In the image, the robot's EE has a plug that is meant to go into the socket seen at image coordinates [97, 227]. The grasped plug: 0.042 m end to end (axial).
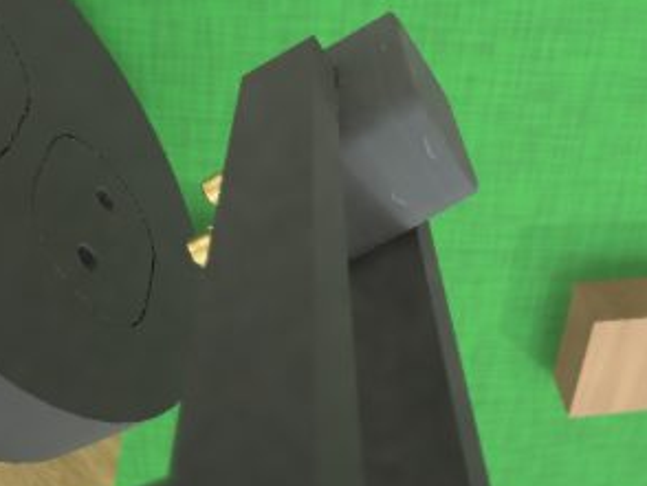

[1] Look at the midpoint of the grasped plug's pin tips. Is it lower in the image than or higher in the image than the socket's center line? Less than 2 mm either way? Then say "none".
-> Lower

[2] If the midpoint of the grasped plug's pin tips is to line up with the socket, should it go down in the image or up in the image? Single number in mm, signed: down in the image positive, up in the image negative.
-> -7.5

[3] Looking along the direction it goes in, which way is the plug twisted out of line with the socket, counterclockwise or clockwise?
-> It's twisted 4° clockwise out of line.

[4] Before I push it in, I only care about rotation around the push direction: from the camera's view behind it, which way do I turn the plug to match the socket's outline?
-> Counterclockwise

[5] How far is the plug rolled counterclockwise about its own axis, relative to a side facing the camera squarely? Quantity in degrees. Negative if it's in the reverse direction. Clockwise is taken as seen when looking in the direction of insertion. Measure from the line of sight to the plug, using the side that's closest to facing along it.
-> 23

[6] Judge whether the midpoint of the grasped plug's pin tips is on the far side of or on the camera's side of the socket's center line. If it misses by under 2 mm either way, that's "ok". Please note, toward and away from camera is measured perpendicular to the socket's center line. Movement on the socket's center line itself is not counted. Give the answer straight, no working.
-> Camera's side

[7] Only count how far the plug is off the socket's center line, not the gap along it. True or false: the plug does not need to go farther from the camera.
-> False
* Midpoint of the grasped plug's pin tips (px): (200, 221)
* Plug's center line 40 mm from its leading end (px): (421, 99)
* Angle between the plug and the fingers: 90 deg
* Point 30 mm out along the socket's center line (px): (233, 152)
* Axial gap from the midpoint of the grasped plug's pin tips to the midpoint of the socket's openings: 24.2 mm
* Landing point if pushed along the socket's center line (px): (84, 283)
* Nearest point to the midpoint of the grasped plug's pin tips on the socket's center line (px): (205, 167)
